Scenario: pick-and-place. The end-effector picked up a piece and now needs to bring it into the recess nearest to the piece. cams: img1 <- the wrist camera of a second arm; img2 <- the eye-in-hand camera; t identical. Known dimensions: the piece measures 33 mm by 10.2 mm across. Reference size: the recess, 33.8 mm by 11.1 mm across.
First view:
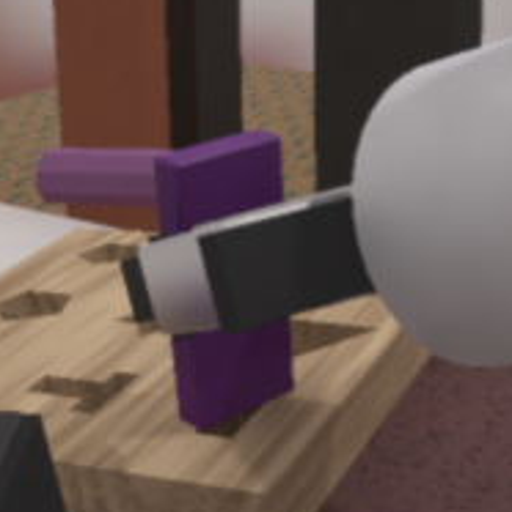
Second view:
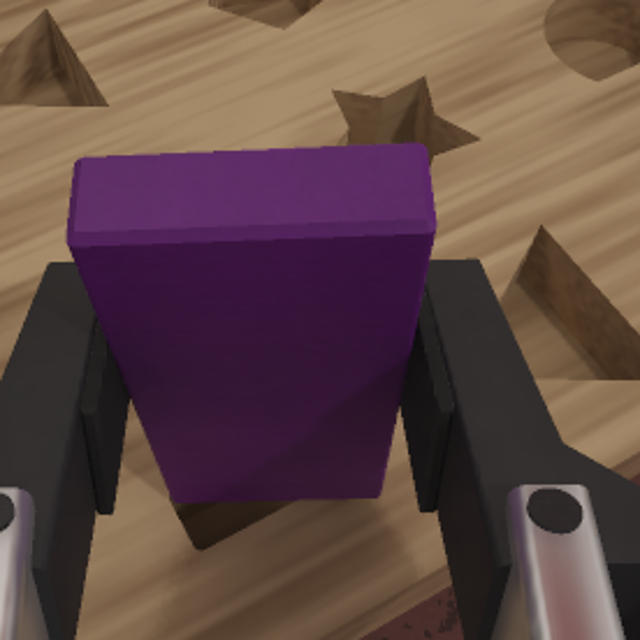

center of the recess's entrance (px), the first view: [238, 409]
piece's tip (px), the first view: [238, 406]
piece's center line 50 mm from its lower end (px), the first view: [224, 233]
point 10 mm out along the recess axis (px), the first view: [236, 375]
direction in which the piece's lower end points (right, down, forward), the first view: [-0.02, 0.85, 0.53]
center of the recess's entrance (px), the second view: [275, 473]
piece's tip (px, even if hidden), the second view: [275, 471]
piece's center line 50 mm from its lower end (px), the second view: [260, 317]
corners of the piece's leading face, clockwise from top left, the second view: [179, 449], [371, 444], [375, 494], [177, 499]
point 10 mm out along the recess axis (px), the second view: [276, 449]
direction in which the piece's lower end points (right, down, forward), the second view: [0.06, 0.49, 0.87]
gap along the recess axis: 1.1 mm
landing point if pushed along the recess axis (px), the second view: [275, 474]
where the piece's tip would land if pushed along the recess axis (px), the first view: [238, 409]

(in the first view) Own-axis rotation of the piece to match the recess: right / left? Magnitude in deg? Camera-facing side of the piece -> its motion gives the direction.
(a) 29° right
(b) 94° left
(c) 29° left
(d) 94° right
a

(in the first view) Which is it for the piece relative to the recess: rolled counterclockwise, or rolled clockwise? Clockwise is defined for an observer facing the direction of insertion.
clockwise

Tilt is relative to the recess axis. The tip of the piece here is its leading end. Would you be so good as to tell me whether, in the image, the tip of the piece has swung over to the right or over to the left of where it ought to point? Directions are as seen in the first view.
It has swung 2° over to the right.

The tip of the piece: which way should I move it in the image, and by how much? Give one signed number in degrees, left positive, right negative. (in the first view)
2°

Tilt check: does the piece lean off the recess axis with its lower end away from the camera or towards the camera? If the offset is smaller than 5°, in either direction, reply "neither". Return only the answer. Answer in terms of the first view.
neither
